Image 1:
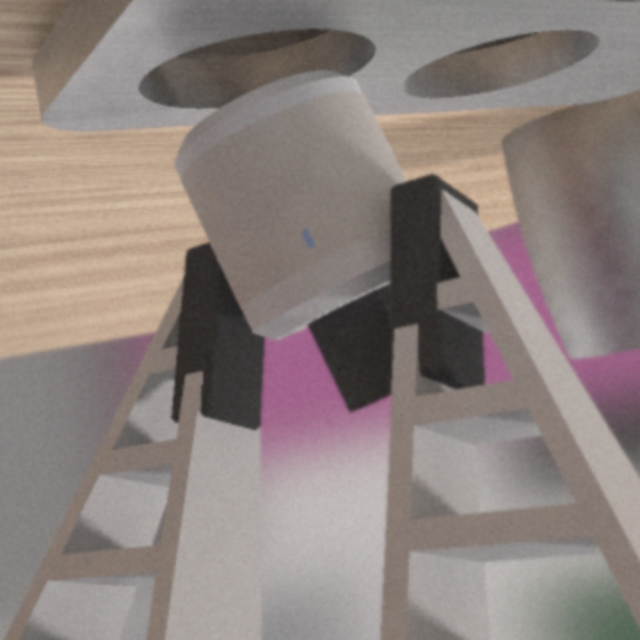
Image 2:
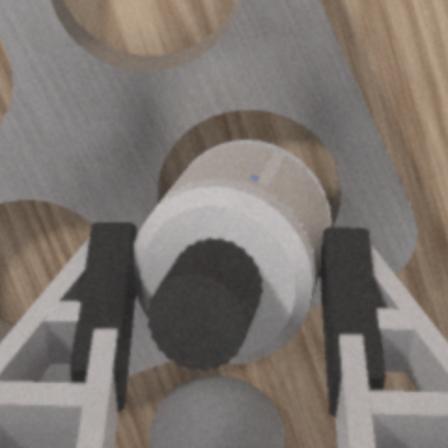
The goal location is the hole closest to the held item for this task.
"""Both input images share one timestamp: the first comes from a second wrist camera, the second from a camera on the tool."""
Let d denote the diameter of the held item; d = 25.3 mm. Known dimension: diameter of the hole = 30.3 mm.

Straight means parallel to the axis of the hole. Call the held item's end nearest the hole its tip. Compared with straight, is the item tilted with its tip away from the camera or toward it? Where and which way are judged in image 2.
It's tilted with its tip away from the camera.
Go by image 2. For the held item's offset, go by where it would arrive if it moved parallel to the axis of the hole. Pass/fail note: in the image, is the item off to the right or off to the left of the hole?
Off to the right
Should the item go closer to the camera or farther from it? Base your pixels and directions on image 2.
Closer
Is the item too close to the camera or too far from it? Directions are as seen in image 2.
Too far
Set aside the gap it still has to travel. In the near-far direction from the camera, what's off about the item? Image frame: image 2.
It's too far from the camera.
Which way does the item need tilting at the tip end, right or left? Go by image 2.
Left
